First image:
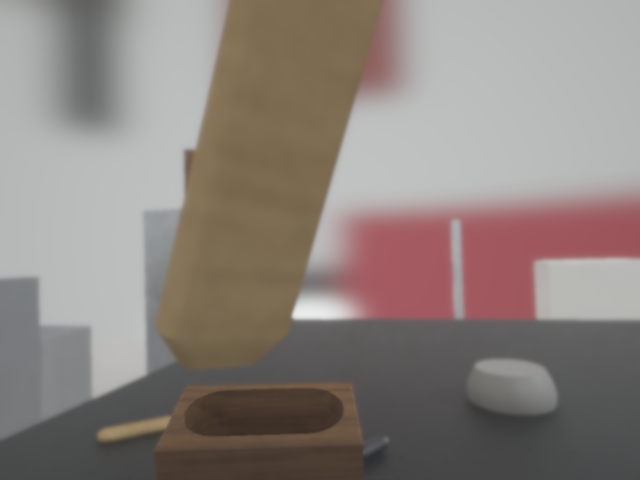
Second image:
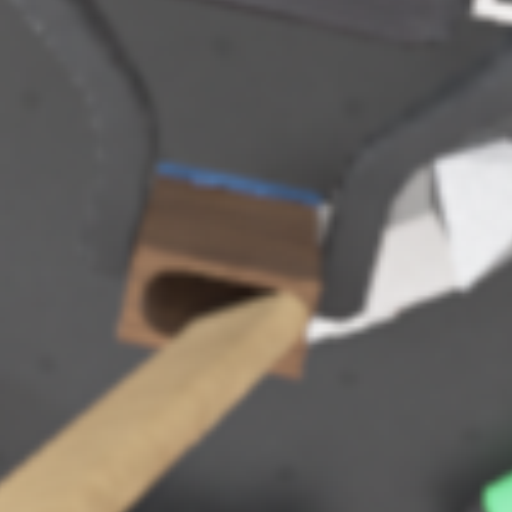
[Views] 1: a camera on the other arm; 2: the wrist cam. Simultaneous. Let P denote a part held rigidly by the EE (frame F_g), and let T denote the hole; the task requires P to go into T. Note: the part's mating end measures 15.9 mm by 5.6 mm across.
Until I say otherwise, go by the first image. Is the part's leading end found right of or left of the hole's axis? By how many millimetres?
5.0 mm left

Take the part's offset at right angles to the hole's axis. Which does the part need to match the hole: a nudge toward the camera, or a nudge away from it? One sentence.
It needs a nudge away from the camera.

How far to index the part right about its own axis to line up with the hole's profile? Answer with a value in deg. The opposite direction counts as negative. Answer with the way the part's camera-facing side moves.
-35.3

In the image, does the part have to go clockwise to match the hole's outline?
Yes.

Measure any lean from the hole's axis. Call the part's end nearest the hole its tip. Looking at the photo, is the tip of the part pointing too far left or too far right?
It's pointing too far left.
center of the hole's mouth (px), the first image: (264,410)
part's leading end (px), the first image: (218,359)
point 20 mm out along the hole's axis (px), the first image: (257,255)
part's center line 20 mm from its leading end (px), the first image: (263,189)
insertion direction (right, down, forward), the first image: [0.01, 0.98, 0.22]
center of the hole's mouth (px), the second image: (217,312)
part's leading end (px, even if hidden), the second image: (257,319)
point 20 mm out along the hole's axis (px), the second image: (210,368)
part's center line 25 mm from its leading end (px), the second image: (185,384)
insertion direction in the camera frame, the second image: [0.16, -0.24, 0.96]
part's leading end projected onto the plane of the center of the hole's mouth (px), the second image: (258,297)
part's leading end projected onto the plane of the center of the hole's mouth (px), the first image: (223,427)

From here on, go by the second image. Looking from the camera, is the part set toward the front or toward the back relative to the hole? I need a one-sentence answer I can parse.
It is set toward the front.
